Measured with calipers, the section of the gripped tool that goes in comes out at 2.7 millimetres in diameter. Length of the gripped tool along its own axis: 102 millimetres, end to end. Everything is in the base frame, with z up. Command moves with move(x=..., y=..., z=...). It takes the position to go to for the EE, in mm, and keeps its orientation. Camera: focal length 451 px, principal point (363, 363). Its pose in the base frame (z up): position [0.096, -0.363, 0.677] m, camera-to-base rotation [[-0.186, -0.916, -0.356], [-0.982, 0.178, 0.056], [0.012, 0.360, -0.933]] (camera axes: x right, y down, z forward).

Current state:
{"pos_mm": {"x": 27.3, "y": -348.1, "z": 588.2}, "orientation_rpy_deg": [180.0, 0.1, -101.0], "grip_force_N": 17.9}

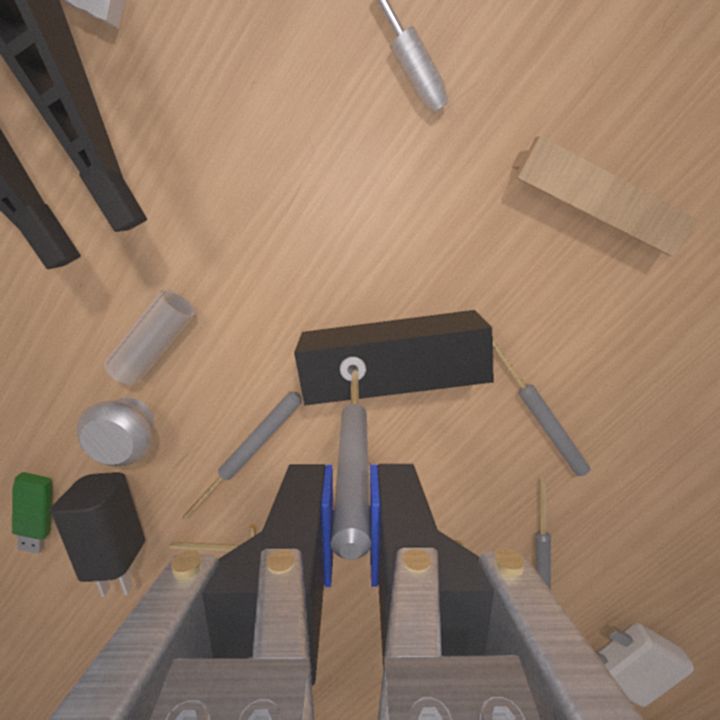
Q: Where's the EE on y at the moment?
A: -348.1
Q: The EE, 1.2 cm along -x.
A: move(x=15.3, y=-348.1, z=588.2)
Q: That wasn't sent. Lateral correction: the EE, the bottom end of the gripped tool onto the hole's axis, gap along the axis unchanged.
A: move(x=27.5, y=-347.1, z=588.2)
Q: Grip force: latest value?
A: 17.9 N
